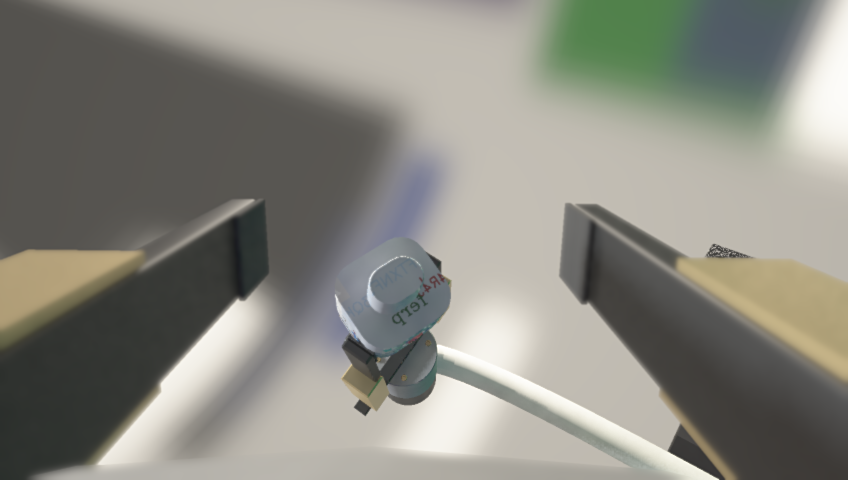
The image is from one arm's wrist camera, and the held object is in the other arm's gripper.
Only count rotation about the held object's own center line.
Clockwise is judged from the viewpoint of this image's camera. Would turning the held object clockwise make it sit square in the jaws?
no

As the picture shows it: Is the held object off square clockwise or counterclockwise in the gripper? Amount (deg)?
20° clockwise

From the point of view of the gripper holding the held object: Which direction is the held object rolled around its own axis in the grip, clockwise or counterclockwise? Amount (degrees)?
20° counterclockwise
